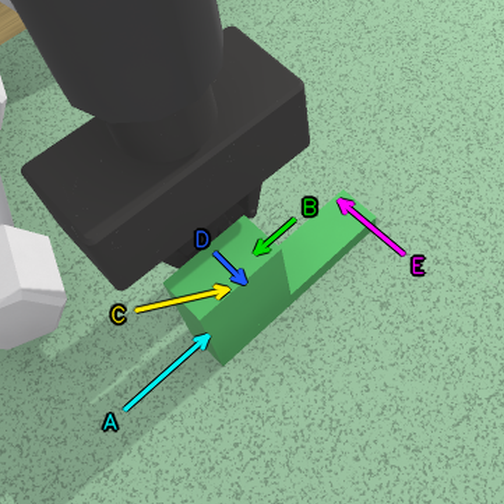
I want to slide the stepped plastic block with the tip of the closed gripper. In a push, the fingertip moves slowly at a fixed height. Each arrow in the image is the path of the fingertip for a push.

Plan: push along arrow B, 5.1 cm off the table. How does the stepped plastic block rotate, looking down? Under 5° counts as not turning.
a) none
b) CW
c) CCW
a
